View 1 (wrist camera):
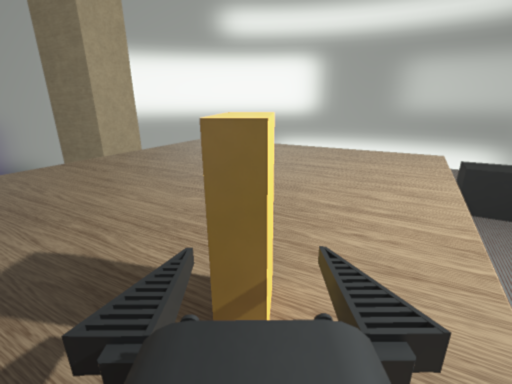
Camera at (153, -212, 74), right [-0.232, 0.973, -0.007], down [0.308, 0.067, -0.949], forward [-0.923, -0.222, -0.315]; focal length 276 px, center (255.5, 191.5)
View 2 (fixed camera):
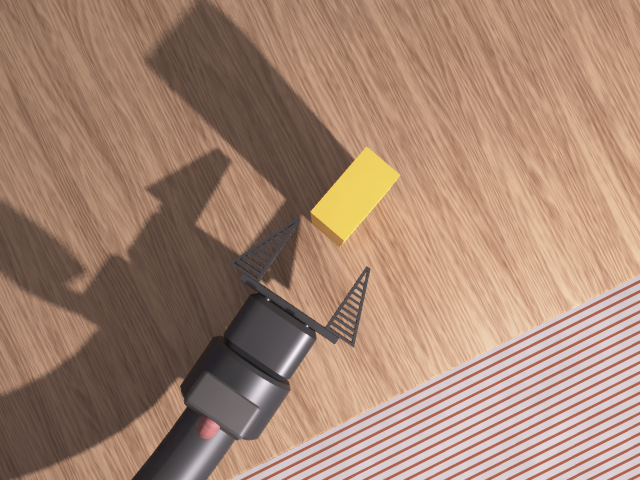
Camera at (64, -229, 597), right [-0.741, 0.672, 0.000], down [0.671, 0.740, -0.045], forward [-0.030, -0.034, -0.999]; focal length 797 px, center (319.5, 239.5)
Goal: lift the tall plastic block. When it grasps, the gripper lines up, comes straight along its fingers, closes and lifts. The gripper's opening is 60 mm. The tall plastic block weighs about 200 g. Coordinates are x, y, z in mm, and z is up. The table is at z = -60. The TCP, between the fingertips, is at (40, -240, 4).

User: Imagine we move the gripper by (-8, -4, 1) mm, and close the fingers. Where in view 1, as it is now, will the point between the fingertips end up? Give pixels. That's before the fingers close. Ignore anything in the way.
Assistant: (251, 244)

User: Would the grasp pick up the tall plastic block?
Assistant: Yes

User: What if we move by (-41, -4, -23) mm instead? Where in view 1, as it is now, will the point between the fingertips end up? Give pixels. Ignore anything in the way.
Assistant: (265, 253)

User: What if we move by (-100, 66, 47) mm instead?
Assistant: (378, 134)

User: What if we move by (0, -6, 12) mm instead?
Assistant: (243, 231)
